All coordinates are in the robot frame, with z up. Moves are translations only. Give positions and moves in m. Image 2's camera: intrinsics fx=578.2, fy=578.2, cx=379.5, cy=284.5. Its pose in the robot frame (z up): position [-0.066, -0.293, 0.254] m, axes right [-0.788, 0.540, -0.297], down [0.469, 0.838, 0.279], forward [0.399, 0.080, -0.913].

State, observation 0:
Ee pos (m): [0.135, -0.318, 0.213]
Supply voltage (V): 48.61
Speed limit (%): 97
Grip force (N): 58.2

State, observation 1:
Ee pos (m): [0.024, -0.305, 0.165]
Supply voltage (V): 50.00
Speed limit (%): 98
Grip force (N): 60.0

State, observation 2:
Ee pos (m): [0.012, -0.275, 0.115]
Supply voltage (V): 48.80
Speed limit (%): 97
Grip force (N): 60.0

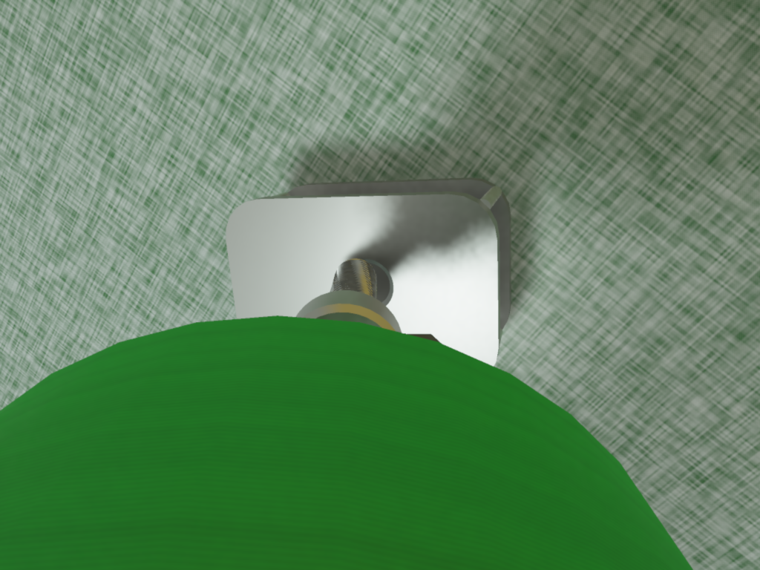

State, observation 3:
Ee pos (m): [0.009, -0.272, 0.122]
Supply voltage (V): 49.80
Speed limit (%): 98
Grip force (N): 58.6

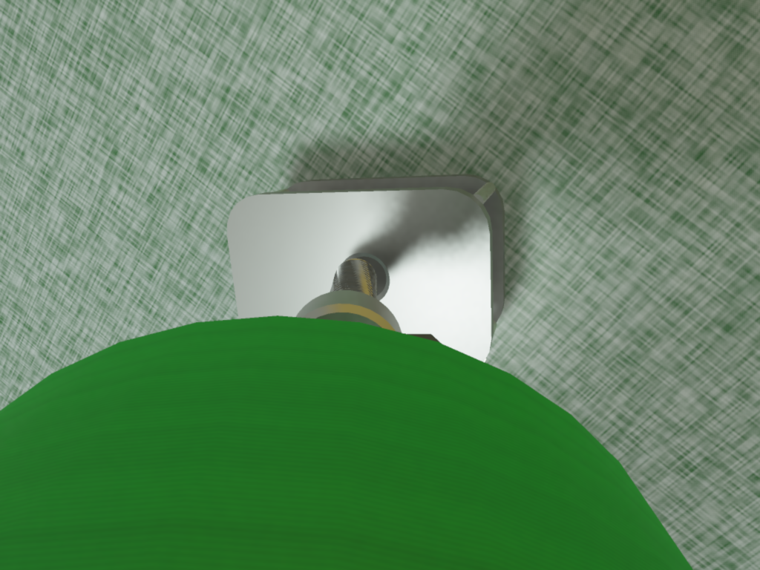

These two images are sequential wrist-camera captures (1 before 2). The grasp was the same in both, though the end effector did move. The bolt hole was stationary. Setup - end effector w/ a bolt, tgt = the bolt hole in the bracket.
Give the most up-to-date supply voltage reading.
49.80 V
